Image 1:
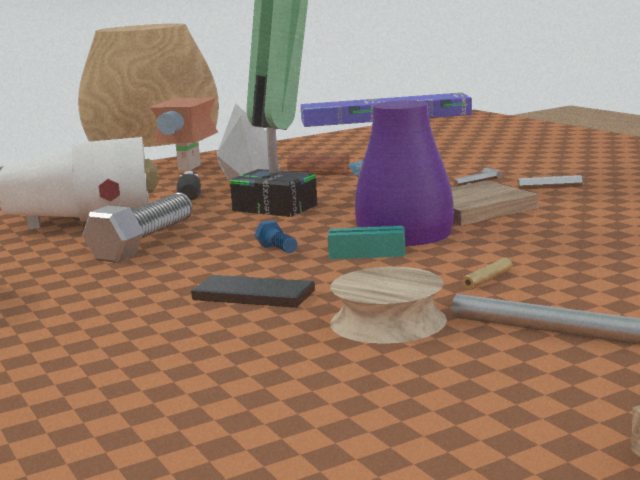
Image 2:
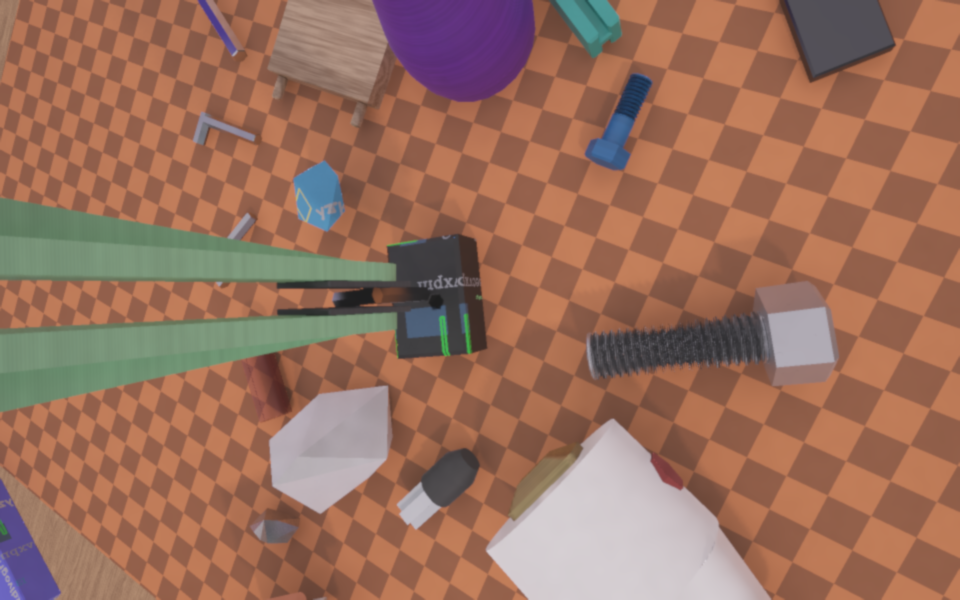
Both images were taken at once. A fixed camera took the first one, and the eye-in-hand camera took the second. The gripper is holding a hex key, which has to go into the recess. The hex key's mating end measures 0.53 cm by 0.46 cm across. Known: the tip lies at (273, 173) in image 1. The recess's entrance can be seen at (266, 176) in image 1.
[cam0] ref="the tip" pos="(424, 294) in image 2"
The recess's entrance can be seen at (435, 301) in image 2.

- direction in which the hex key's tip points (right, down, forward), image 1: [0.05, 0.97, 0.24]
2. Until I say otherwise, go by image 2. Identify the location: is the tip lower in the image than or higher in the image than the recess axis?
higher
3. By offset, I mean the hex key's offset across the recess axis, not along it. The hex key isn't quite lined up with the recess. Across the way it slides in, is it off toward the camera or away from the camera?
away
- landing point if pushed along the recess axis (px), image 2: (426, 294)
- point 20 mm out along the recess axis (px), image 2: (407, 302)
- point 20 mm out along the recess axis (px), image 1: (263, 142)
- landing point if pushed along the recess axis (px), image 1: (273, 175)
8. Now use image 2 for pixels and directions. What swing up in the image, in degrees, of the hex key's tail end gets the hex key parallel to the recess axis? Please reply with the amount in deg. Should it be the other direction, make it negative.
+1
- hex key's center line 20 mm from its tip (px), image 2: (393, 295)
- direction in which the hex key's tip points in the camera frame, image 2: [0.38, -0.03, 0.92]
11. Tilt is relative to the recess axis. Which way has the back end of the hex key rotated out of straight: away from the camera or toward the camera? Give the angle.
Away from the camera, 3°
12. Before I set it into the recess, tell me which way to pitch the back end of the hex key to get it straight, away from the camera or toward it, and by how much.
Toward the camera by 3°
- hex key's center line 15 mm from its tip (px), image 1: (272, 147)
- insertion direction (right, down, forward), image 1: [0.06, 0.96, 0.28]
